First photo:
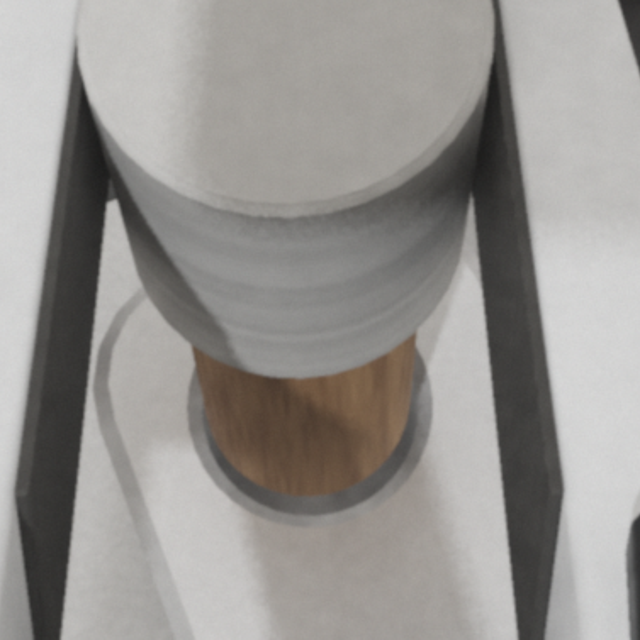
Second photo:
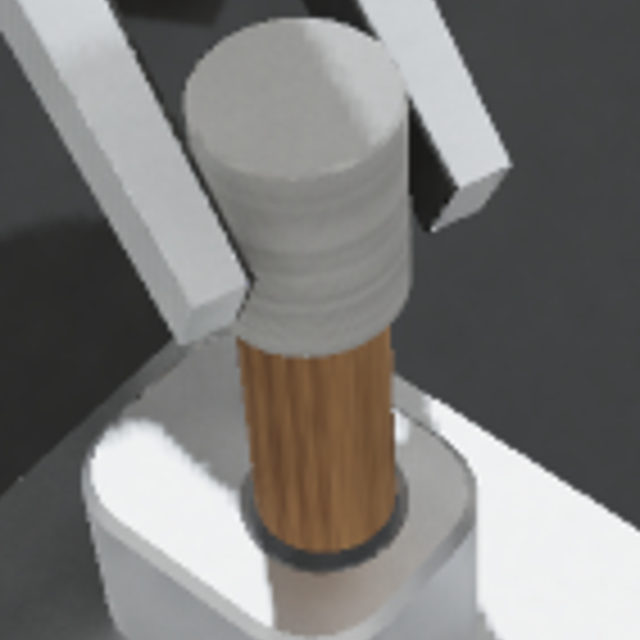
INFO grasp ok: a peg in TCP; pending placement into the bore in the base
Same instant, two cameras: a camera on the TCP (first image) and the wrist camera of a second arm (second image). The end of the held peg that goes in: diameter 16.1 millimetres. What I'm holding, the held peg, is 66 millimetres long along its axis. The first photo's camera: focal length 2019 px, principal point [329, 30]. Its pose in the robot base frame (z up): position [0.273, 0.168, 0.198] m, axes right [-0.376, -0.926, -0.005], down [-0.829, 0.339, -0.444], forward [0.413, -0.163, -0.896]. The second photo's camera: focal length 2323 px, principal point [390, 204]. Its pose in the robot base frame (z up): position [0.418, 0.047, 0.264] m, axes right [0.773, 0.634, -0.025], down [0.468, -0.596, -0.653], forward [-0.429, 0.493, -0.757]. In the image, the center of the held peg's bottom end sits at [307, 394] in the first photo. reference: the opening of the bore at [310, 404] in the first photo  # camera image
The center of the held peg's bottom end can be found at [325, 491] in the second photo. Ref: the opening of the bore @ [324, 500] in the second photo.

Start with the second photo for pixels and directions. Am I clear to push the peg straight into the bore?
Yes. It's lined up and straight, so slide it straight in.
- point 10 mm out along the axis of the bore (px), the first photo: [308, 367]
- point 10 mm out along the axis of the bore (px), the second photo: [319, 449]
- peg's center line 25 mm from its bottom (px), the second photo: [315, 359]
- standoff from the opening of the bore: 0.0019 m
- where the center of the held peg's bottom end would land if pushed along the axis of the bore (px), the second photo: [326, 501]
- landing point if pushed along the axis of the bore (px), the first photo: [307, 401]

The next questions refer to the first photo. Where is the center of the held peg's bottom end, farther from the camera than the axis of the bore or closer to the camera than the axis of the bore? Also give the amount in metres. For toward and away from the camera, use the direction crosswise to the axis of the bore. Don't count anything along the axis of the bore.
0.0003 m farther
